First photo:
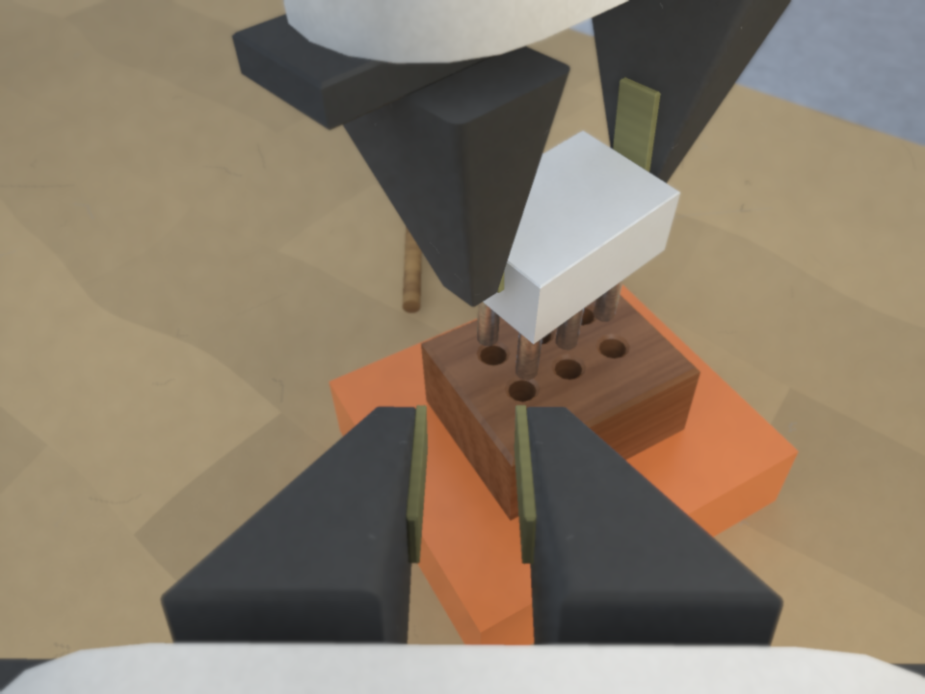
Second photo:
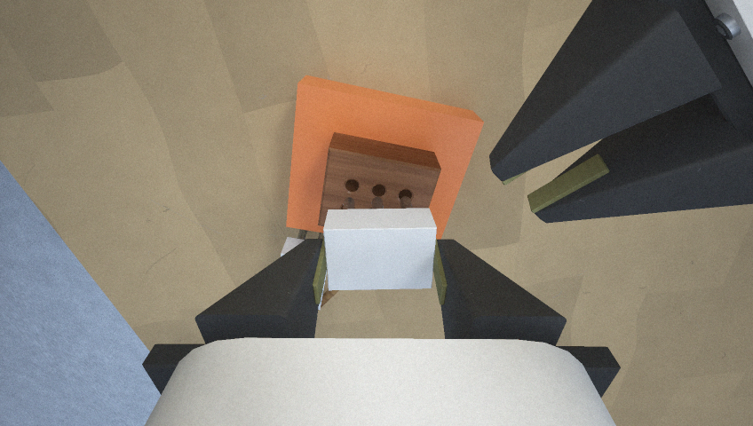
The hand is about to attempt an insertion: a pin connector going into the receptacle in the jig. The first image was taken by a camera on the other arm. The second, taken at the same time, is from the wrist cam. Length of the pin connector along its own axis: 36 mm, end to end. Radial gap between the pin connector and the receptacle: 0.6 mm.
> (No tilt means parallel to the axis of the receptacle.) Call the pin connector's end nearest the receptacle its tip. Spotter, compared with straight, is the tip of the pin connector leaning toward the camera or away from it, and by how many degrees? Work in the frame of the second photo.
Away from the camera, 5°
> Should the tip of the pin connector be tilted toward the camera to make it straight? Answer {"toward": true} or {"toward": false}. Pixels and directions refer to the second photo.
{"toward": true}
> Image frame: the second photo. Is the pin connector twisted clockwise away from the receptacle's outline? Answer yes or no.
No
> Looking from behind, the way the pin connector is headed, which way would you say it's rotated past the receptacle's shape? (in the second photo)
Counterclockwise.
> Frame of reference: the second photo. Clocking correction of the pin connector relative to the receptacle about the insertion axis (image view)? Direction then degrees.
CW 12 deg
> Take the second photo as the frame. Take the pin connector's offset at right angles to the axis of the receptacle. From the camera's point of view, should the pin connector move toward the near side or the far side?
Toward the near side.
